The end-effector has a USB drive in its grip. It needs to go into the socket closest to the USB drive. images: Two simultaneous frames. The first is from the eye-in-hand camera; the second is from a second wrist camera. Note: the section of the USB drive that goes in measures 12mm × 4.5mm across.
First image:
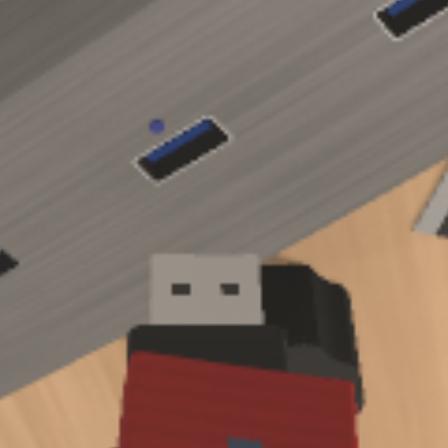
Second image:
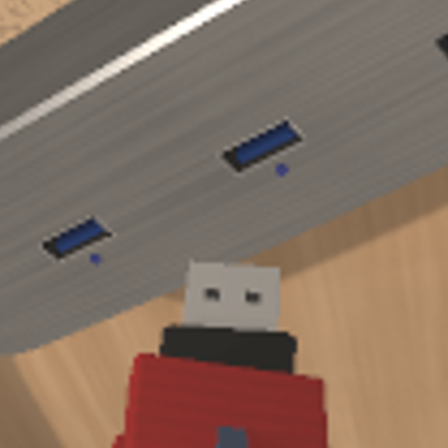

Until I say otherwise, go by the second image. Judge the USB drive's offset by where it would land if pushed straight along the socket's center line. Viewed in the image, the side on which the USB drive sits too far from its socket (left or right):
Left
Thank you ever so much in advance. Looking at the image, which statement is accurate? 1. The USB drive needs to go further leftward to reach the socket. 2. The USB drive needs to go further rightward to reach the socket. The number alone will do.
2
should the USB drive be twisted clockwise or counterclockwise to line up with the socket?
counterclockwise
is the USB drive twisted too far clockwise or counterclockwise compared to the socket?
clockwise
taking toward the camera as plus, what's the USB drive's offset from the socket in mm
-2.1 mm
